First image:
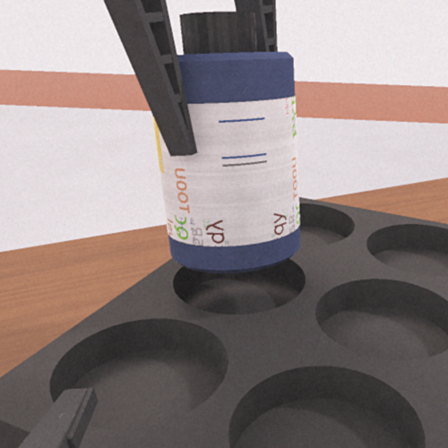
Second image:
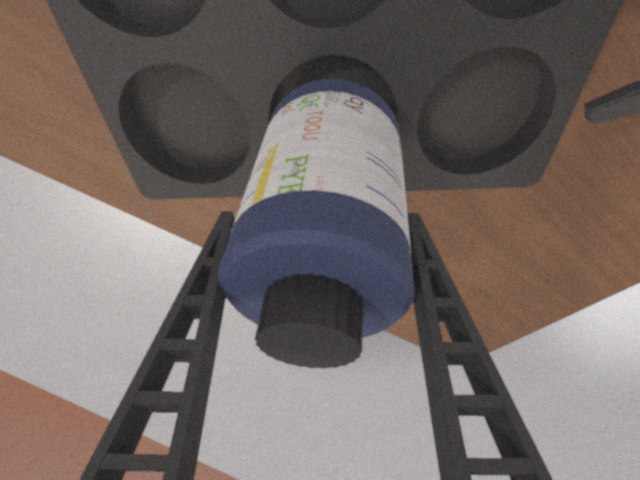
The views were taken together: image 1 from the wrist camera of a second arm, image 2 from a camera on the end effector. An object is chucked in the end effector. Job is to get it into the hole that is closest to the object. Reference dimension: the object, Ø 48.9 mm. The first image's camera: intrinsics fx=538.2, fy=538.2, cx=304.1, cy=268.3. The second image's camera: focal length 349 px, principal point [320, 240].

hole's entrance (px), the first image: [240, 278]
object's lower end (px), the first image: [236, 251]
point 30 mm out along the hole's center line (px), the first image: [237, 206]
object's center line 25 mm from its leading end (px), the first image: [231, 186]
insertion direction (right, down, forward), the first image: [-0.03, 0.88, 0.48]
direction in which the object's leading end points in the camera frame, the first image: [0.03, 0.93, 0.36]
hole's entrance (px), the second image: [332, 124]
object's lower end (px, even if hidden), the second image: [333, 141]
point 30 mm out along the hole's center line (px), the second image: [334, 164]
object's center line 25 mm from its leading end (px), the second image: [328, 184]
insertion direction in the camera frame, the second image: [0.01, -0.69, 0.73]
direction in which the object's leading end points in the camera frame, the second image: [0.10, -0.76, 0.65]
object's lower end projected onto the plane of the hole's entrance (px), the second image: [332, 127]
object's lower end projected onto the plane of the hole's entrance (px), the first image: [237, 277]
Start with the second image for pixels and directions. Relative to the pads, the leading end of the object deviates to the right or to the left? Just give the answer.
right
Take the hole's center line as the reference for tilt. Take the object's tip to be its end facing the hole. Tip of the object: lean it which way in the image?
Left
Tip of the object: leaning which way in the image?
Right
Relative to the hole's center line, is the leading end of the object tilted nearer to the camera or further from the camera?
nearer
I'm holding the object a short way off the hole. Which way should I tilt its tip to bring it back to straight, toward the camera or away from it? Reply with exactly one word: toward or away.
away
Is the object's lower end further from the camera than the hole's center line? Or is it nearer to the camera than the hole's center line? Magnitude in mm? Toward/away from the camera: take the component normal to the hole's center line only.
1.0 mm further
